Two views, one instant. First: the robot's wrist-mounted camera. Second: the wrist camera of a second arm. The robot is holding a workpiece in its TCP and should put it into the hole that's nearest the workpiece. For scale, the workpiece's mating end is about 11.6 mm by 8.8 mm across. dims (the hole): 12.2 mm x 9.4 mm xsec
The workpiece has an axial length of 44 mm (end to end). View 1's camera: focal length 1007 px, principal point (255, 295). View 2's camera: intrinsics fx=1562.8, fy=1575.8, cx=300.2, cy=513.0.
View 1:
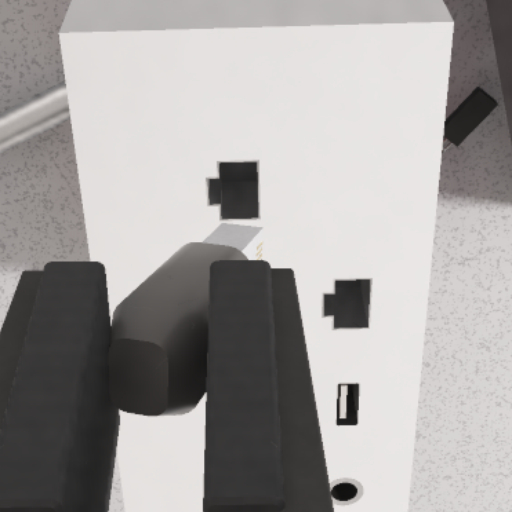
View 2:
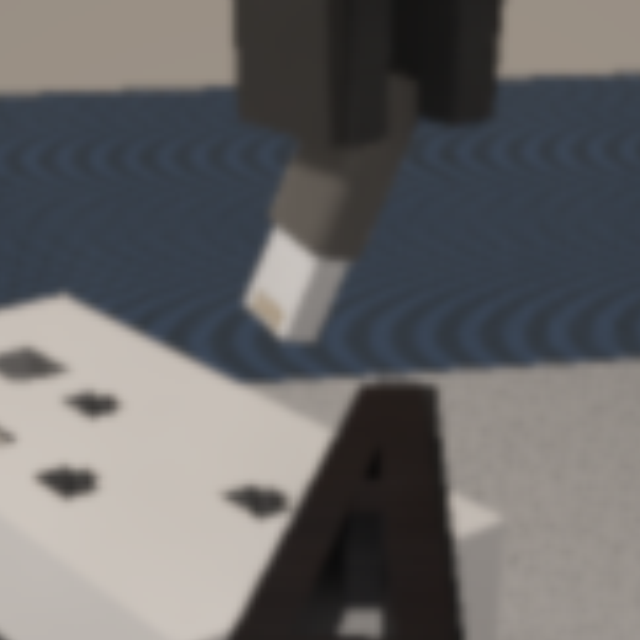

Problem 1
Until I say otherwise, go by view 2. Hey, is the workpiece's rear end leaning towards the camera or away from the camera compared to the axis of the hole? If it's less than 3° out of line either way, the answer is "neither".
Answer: neither
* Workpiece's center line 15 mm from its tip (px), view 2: (313, 240)
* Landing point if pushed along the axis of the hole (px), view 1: (240, 157)
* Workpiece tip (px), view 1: (242, 259)
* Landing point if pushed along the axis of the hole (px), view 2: (279, 517)
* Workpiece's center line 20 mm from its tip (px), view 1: (202, 305)
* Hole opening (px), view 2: (256, 501)
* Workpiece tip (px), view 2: (278, 323)
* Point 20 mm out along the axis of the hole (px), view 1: (239, 247)
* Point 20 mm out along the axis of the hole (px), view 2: (255, 395)
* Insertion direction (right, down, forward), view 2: [-0.01, 0.89, 0.45]
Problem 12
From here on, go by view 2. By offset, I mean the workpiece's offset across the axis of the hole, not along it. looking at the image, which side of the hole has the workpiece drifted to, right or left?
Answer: right
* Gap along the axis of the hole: 35.1 mm
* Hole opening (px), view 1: (239, 190)
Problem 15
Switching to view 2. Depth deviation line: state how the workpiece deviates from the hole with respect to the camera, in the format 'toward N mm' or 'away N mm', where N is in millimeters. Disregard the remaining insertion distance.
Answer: toward 5.9 mm
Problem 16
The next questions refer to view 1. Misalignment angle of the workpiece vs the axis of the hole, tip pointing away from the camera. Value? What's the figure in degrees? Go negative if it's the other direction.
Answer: 14
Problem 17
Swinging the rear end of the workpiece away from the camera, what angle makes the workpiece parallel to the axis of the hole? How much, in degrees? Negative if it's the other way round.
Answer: 14
